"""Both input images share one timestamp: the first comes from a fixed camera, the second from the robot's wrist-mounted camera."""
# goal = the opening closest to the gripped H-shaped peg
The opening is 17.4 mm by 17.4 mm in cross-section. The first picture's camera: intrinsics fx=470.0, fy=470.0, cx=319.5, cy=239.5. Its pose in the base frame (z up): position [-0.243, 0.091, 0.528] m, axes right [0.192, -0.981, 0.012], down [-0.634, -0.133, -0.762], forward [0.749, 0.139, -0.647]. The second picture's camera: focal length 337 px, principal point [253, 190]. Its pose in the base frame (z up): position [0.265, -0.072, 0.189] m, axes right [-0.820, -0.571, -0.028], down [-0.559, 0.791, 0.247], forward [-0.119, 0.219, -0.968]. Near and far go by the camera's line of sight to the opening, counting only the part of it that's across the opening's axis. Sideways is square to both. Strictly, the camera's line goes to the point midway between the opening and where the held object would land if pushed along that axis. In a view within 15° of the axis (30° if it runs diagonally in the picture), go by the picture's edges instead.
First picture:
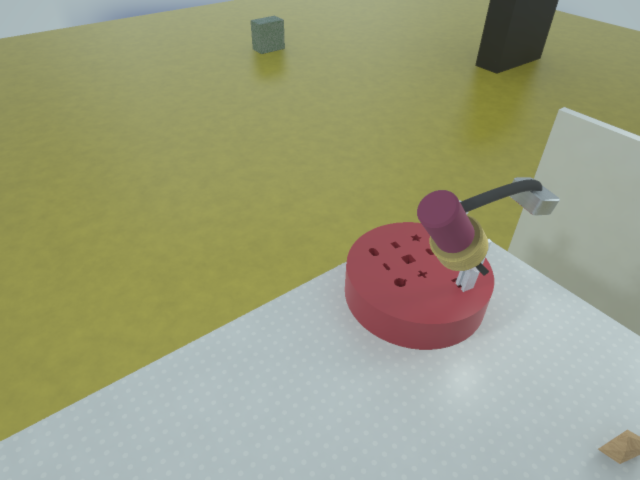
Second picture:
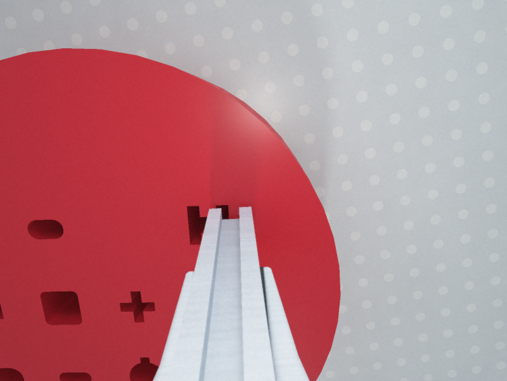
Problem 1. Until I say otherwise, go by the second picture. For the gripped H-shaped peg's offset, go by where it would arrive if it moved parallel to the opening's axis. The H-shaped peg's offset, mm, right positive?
9.2 mm
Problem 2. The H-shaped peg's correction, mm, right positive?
-9.2 mm
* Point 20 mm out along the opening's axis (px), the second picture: [200, 244]
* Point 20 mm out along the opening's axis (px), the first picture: [462, 271]
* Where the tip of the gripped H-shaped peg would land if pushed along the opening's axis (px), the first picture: [464, 286]
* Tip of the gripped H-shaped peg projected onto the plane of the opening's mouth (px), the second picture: [231, 225]
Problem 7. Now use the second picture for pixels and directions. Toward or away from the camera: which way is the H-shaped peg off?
Toward the camera
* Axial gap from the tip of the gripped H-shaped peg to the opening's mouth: 2.3 mm
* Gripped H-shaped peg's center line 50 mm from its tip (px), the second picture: [229, 295]
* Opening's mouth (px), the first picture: [459, 282]
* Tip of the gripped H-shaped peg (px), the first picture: [464, 285]
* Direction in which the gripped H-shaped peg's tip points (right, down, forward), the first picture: [-0.03, 0.71, 0.71]
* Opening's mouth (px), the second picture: [208, 225]
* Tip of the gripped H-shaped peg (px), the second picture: [231, 227]
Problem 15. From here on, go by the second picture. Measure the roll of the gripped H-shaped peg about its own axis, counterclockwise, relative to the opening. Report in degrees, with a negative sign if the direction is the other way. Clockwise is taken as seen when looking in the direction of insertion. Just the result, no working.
0
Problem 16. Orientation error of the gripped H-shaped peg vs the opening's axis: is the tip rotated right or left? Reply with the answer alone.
Left
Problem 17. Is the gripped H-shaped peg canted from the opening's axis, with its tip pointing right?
No
